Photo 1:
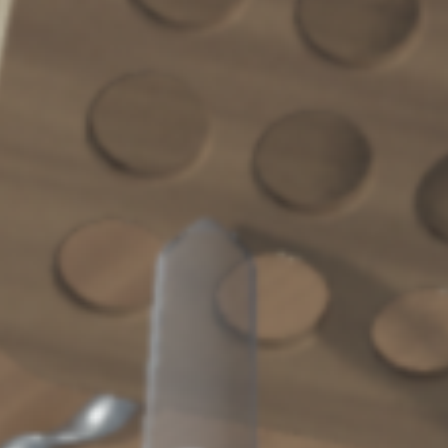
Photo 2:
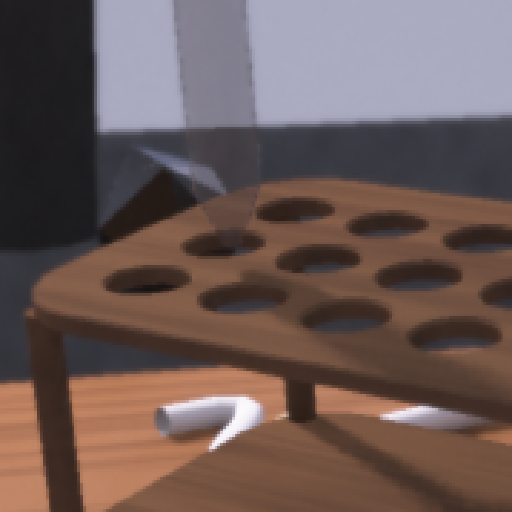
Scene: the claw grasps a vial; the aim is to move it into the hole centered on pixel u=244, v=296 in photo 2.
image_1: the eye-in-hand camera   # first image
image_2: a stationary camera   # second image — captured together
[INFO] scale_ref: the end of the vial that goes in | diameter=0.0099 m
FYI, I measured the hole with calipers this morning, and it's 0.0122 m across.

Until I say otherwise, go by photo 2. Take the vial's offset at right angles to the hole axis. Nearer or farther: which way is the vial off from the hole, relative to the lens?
Farther
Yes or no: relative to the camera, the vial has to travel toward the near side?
Yes
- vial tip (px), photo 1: (207, 227)
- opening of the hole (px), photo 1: (272, 305)
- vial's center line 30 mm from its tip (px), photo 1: (202, 394)
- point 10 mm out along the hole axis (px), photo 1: (273, 357)
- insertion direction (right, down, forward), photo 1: [0.00, -0.51, 0.86]
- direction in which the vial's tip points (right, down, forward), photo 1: [0.00, -0.51, 0.86]
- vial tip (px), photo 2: (232, 245)
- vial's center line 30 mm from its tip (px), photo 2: (213, 39)
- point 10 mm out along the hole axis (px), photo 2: (238, 227)
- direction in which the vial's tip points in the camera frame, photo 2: [0.06, 0.94, 0.34]
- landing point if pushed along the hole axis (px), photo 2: (234, 266)
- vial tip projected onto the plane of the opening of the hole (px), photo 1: (208, 212)
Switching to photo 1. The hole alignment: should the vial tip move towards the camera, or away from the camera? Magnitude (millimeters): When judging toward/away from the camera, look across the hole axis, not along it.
away, 11.6 mm
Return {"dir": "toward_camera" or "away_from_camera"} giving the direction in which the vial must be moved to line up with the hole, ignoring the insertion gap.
{"dir": "away_from_camera"}
